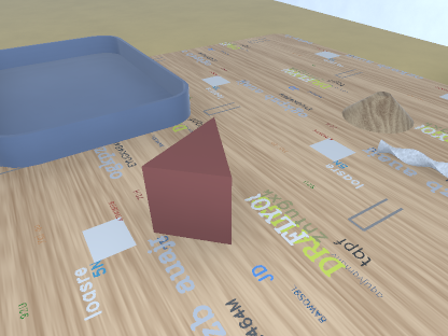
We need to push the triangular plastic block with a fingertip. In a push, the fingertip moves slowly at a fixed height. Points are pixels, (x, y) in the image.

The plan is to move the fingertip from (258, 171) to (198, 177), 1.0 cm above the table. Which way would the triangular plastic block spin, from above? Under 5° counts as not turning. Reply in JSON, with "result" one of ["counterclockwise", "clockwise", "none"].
{"result": "counterclockwise"}
